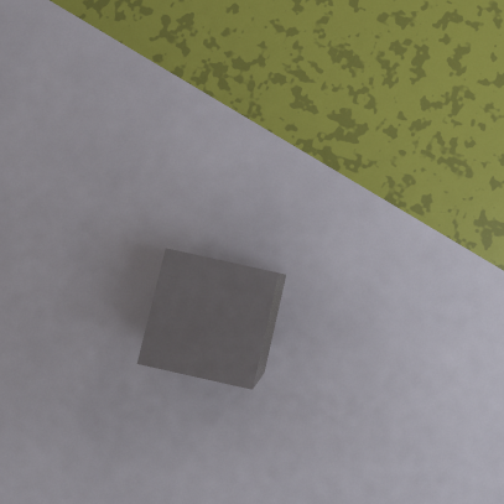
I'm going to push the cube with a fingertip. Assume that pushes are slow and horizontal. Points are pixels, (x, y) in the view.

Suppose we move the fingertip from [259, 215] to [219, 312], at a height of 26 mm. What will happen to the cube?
It slides along with almost no turn.
